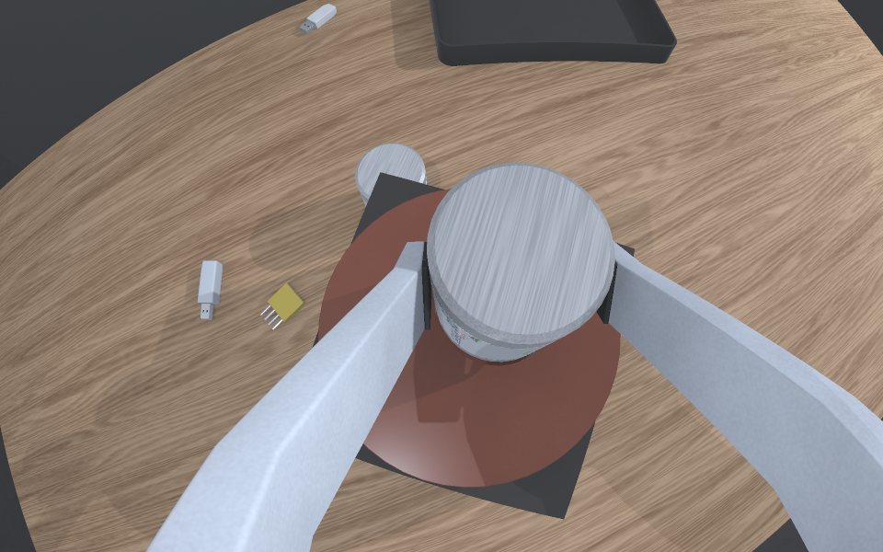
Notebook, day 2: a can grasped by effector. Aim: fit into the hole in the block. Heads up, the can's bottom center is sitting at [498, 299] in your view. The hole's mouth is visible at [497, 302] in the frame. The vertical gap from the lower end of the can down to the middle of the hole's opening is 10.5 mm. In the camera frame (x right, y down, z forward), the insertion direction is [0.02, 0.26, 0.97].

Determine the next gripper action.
It's lined up and straight, so push it straight in.

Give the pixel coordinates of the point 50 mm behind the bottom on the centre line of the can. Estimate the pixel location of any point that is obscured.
[517, 259]

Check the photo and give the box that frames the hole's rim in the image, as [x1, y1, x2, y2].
[435, 243, 557, 365]

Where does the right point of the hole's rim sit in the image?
[558, 302]

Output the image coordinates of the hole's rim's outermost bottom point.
[498, 365]

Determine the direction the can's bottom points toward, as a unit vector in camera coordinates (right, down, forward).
[0.02, 0.26, 0.97]

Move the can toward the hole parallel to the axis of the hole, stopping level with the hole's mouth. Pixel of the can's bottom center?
[495, 305]
